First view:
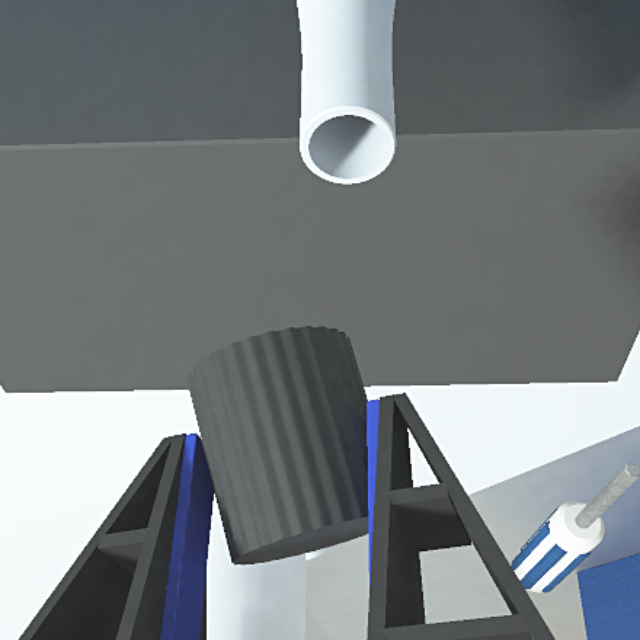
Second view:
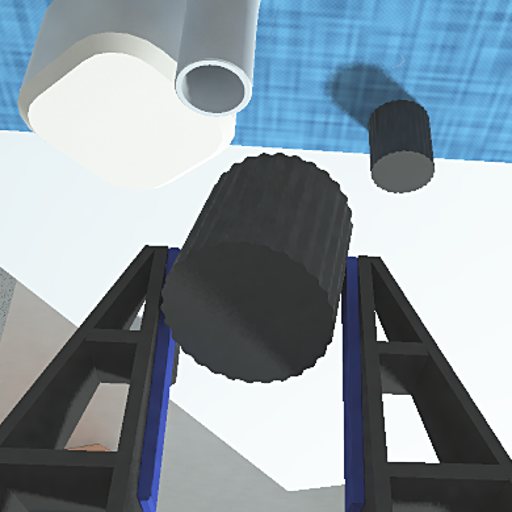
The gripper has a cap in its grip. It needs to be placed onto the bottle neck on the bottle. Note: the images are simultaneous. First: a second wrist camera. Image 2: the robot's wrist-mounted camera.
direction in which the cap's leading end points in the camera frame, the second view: [0.14, -0.55, 0.82]
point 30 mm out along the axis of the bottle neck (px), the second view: (196, 239)

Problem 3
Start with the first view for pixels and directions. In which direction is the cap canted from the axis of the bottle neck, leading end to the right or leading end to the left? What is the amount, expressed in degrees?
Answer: 16° left
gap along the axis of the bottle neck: 28.8 mm

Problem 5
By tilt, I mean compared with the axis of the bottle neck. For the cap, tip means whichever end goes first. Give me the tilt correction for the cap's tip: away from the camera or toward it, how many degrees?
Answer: Away from the camera, 17°

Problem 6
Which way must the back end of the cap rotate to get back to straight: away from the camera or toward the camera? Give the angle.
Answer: Toward the camera, 17°
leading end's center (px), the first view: (269, 362)
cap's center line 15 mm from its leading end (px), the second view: (258, 281)
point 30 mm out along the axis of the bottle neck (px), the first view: (350, 331)
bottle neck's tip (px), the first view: (348, 148)
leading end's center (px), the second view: (280, 219)
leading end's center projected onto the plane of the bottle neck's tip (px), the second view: (285, 75)
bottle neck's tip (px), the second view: (213, 89)

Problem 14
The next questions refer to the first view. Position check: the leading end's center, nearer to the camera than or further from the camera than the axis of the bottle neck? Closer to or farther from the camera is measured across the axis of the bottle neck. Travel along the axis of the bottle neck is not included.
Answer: further

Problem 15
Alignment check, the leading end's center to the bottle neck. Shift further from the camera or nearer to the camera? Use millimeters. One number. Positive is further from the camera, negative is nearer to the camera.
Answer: -7.8

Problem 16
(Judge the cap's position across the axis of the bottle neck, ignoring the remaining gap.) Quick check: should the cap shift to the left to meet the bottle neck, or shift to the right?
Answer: It should shift to the right.

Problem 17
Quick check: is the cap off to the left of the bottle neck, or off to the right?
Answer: It's off to the left.
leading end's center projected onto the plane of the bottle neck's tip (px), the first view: (277, 191)
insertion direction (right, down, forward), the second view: [0.01, -0.83, 0.56]
